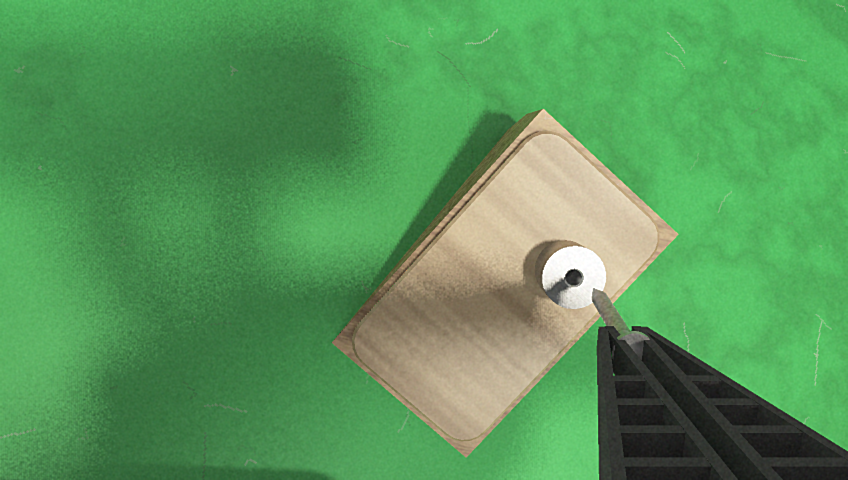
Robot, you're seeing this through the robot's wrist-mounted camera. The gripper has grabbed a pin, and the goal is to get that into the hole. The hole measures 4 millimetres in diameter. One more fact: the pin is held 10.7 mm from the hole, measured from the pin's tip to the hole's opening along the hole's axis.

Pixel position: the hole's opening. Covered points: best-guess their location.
[574, 277]
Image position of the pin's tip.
[593, 288]
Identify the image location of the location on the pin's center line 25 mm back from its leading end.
[624, 338]
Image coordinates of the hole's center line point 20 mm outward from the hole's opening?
[594, 295]
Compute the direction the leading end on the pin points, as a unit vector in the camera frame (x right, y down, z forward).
[0.00, -0.31, 0.95]
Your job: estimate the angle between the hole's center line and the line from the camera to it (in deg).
17°
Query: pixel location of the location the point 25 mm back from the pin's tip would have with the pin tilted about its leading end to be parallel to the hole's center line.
[626, 316]
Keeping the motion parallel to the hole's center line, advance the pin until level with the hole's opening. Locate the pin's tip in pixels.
[582, 279]
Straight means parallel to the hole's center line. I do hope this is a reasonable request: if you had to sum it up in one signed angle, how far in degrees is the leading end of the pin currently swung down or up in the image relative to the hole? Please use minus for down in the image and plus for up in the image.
+11°
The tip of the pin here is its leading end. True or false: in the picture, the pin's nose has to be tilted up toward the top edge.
False
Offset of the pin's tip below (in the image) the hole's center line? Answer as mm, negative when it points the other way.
0
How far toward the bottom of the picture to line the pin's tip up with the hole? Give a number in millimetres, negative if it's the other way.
0
